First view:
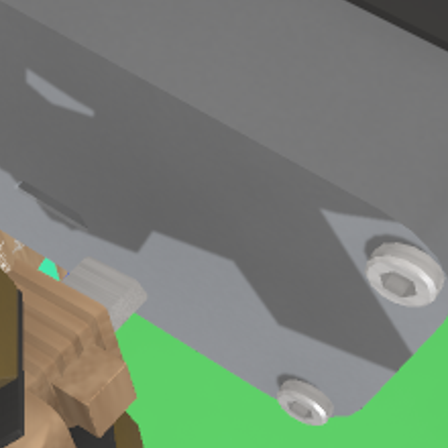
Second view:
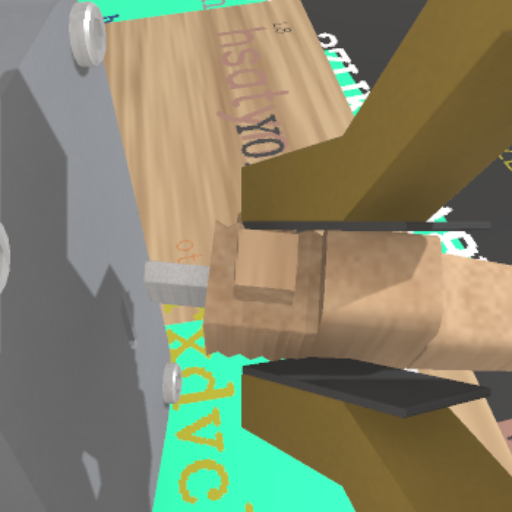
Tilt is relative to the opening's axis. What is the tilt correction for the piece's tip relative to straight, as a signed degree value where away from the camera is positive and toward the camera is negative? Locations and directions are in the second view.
+5.3°

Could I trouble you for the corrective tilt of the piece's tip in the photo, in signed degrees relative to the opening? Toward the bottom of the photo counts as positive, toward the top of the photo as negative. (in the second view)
+4.9°

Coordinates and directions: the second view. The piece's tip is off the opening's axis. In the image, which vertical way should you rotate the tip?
Down

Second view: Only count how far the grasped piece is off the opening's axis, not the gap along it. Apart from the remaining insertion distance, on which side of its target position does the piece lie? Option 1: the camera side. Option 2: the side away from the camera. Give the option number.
1

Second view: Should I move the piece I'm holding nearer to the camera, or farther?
I should move it farther.

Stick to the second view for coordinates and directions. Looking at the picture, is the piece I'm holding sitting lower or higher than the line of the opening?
higher

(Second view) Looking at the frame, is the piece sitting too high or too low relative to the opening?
Too high

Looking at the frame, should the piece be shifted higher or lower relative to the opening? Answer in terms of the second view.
Lower
